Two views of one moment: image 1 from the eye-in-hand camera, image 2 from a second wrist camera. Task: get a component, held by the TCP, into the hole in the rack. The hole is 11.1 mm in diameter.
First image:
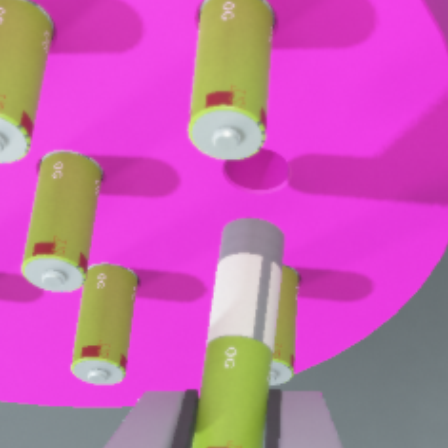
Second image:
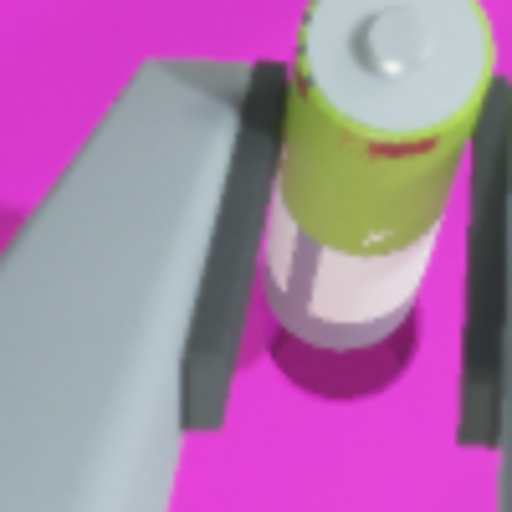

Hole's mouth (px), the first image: (257, 171)
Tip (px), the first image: (254, 235)
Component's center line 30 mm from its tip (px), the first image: (234, 395)
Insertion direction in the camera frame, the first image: [0.04, -0.89, 0.45]
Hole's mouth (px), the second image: (339, 322)
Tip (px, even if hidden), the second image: (339, 275)
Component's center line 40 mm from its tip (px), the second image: (389, 72)
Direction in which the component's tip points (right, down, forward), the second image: [-0.13, 0.32, 0.94]
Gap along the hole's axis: 13 mm
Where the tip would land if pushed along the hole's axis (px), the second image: (337, 322)
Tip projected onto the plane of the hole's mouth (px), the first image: (258, 171)
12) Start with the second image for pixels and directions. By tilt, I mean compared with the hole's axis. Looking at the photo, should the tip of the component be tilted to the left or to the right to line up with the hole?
To the right.
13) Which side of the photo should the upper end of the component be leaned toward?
The left.
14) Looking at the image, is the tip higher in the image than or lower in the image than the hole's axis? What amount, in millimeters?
0 mm
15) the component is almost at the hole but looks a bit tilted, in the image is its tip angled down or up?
its tip is angled down.
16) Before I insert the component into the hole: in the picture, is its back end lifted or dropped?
Lifted
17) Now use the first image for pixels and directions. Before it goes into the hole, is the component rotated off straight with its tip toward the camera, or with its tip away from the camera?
It's rotated with its tip toward the camera.
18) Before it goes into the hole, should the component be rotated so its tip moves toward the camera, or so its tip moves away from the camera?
It should be rotated so its tip moves away from the camera.
